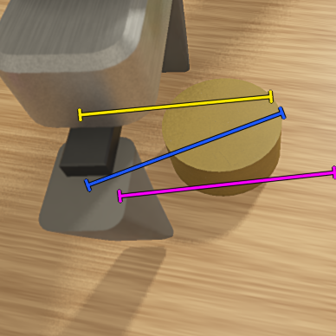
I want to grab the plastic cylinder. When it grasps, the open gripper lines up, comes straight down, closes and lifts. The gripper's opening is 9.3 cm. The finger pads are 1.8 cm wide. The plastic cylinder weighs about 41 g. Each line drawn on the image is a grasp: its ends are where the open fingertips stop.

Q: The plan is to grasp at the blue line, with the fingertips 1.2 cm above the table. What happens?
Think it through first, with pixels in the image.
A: Open fingertips: [87, 185] and [282, 112]
Way in: clear.
The fingers overlap it by 0.9 cm from their tips.
Width at the pads: 5.2 cm
Once gripped, the pads press on it head-on.
Weight: about 41 g
Center of mass: [224, 135], 0.0 cm horizontally from the middle of where it's gripped
The pads can hold that.
Answer: It's held firmly, and lifts cleanly.
